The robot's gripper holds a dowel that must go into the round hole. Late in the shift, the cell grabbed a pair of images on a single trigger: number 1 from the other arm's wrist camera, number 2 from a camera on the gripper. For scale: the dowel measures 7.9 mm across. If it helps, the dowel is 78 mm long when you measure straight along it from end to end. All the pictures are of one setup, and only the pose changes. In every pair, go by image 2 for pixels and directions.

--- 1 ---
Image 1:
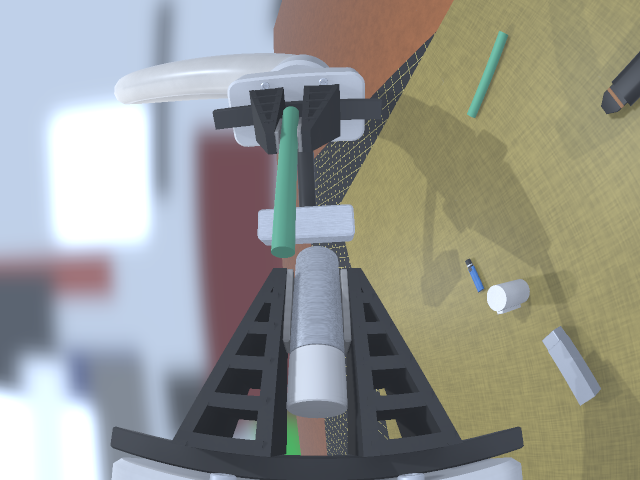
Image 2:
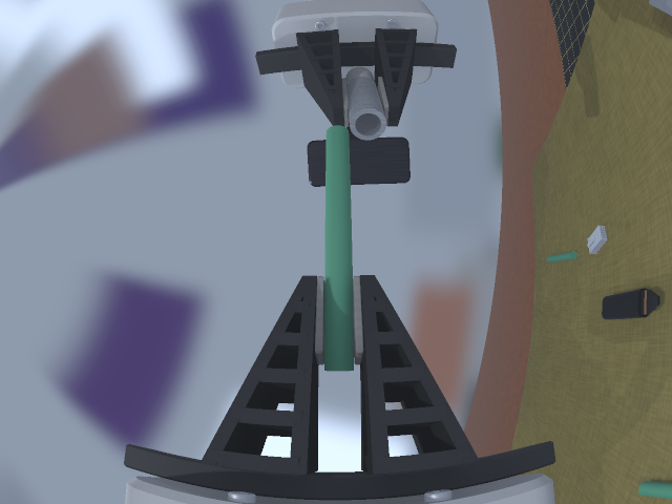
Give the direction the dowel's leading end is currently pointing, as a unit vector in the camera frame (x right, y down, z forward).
[0.00, -0.94, 0.33]

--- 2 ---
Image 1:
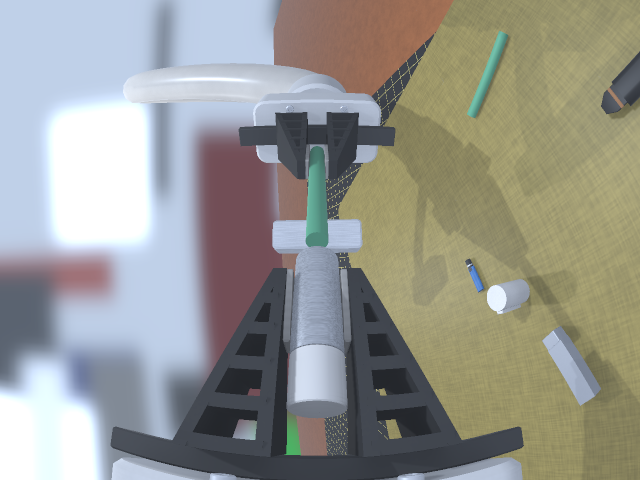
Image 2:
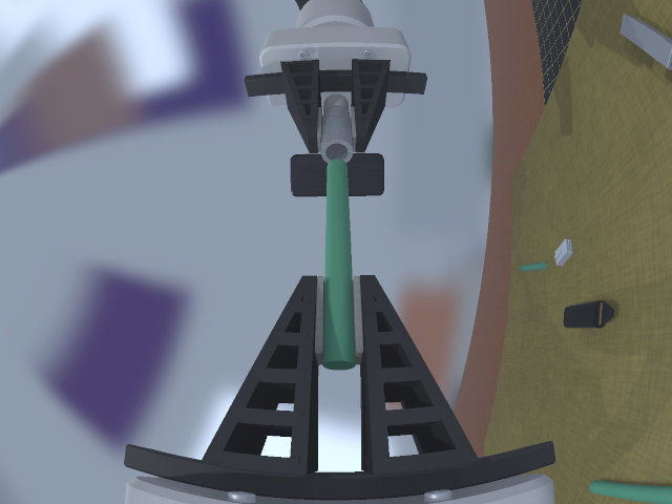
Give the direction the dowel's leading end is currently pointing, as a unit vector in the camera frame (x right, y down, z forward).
[0.00, -0.78, 0.62]

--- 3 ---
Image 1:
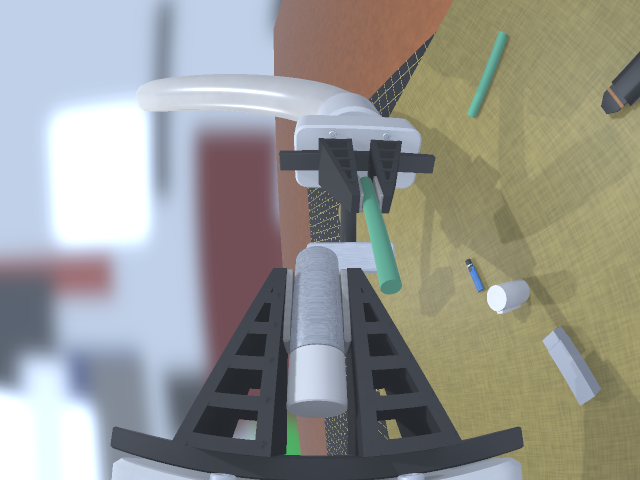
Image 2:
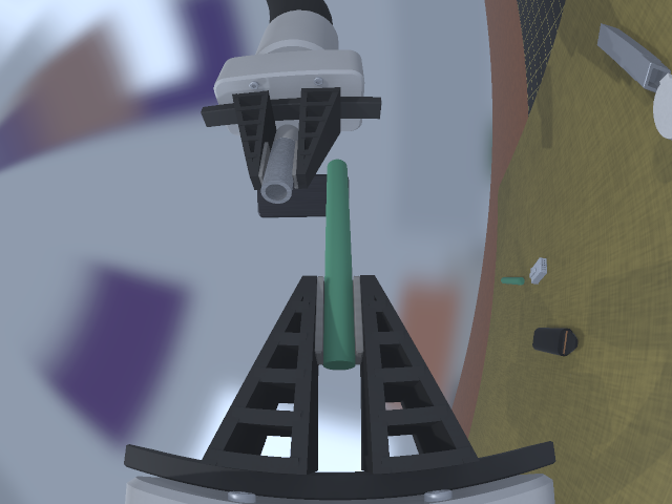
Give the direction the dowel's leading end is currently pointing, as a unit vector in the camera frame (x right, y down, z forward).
[0.00, -0.78, 0.62]

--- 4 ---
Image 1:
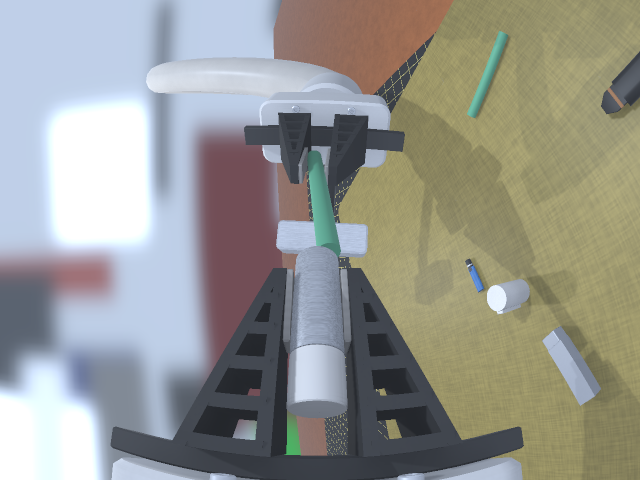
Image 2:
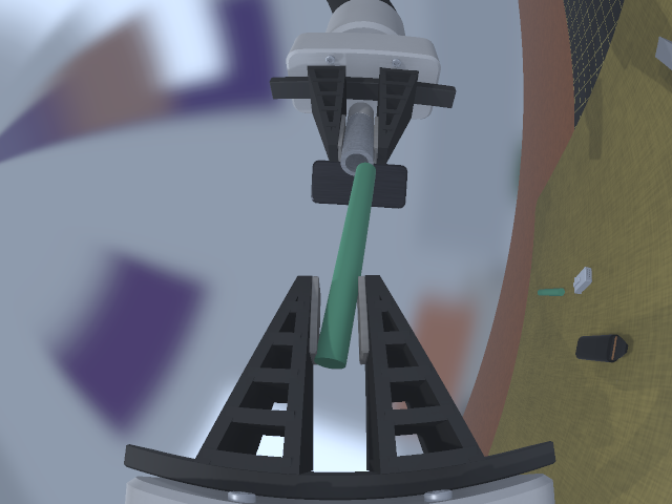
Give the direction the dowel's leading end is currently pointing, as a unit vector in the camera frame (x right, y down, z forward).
[0.18, -0.76, 0.63]
